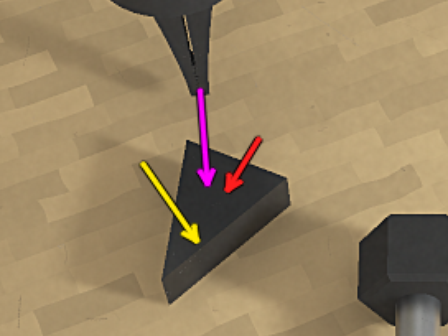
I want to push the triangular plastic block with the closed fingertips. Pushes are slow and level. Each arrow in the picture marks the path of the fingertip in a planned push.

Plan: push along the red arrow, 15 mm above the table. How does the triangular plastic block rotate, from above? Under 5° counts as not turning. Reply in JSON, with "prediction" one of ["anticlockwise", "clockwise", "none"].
{"prediction": "none"}
